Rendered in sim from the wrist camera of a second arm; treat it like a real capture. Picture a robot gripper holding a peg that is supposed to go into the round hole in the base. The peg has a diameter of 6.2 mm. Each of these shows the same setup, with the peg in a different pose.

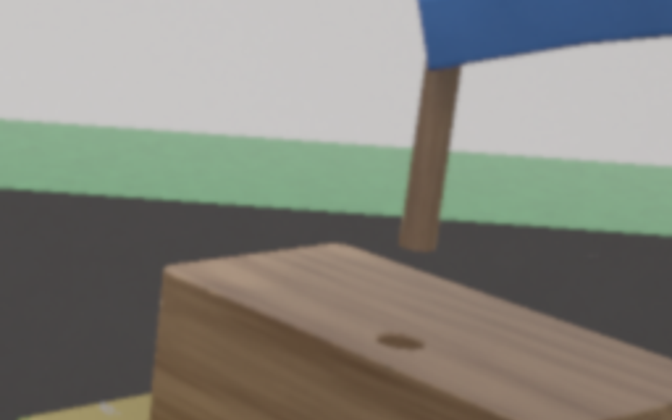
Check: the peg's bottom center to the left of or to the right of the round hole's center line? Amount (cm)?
0.05 cm right
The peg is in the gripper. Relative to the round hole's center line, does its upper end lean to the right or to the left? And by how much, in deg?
0 degrees
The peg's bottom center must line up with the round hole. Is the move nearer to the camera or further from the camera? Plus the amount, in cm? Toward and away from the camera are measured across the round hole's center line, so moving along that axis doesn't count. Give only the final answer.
0.05 cm nearer
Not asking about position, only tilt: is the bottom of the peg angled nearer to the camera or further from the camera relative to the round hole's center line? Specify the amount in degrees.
0 degrees
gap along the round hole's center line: 1.70 cm

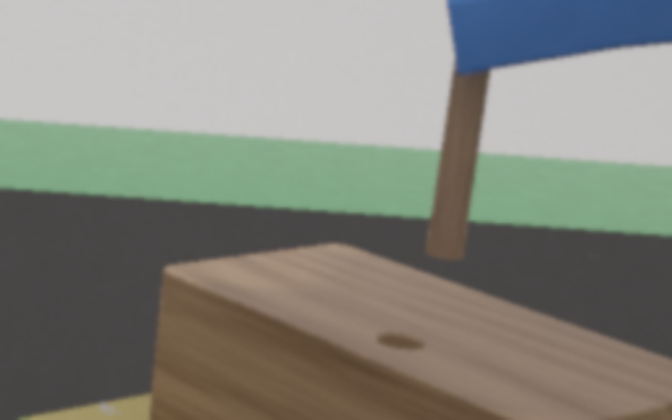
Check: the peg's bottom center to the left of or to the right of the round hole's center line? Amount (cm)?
0.51 cm right
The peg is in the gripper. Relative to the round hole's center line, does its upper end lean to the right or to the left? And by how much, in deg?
0 degrees
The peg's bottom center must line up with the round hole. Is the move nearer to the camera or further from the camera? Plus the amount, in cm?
0.01 cm further
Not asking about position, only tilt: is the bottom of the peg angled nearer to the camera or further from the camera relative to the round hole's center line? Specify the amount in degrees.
2 degrees nearer
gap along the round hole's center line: 1.63 cm

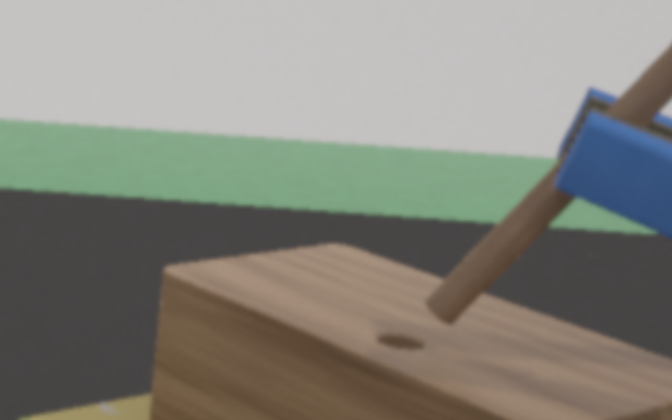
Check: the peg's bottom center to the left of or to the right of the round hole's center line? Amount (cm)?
0.56 cm right
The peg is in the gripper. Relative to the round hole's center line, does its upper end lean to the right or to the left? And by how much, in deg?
32 degrees right
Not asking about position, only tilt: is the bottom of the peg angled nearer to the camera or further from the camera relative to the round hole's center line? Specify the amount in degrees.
6 degrees further
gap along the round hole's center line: 0.61 cm

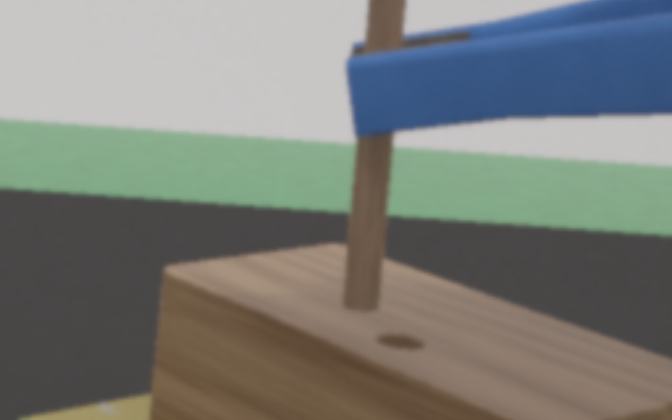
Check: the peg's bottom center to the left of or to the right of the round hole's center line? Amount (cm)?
0.74 cm left
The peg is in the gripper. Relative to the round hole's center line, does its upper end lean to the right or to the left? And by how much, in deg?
3 degrees left
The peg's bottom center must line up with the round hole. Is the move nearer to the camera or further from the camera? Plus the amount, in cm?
0.46 cm further
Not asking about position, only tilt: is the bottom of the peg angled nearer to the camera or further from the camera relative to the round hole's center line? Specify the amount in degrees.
2 degrees nearer
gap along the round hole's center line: 0.64 cm

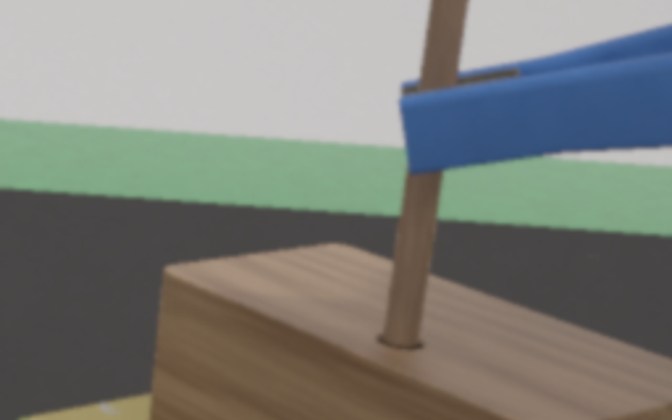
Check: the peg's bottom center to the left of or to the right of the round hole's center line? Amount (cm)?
0.00 cm
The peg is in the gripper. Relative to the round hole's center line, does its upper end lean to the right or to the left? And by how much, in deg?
0 degrees
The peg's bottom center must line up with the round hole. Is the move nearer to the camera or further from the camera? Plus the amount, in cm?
0.00 cm
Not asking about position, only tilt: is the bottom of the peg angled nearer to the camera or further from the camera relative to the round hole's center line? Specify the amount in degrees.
0 degrees
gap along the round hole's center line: 0.02 cm

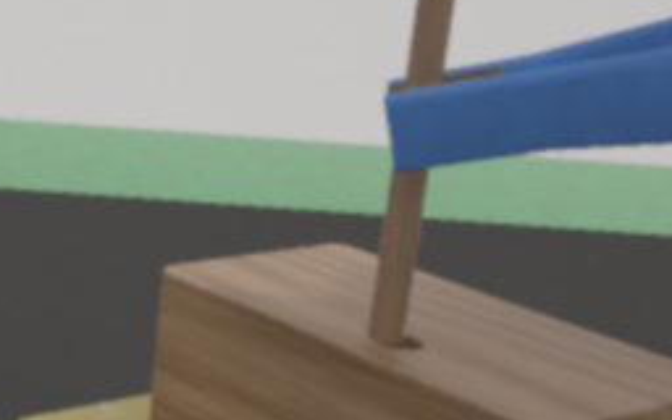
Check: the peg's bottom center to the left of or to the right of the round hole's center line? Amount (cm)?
0.26 cm left
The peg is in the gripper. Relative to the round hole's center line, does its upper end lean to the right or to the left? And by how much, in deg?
0 degrees
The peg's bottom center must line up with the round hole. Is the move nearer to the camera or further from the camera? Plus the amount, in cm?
0.01 cm nearer
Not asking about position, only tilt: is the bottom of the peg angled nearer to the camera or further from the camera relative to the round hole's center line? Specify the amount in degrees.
0 degrees
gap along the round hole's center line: 0.02 cm

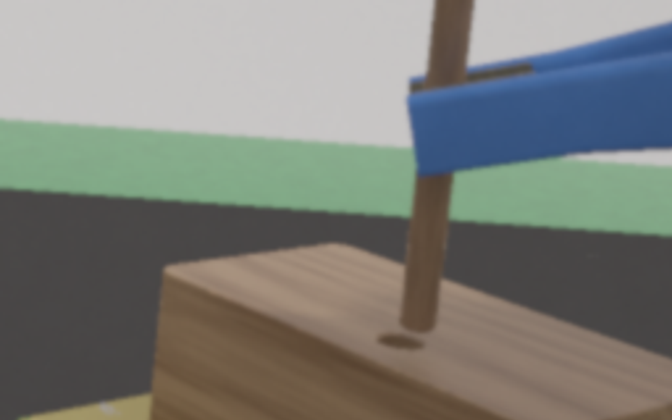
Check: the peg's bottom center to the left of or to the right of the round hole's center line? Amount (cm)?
0.24 cm right
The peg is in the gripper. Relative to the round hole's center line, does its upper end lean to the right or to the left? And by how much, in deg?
2 degrees left
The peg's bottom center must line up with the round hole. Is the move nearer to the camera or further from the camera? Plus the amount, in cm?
0.10 cm further
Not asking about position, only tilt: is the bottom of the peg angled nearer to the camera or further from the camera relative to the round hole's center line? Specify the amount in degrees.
15 degrees further
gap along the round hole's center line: 0.39 cm

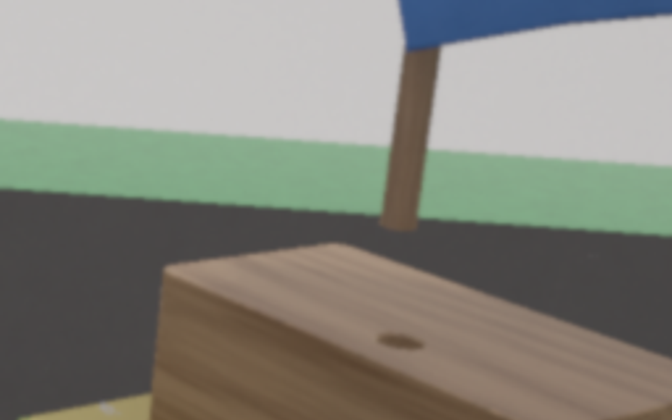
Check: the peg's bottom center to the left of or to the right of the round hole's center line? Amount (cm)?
0.31 cm left
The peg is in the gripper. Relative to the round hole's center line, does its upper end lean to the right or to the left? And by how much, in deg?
0 degrees
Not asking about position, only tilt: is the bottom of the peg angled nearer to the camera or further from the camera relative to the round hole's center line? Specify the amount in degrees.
2 degrees further
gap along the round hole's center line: 2.03 cm
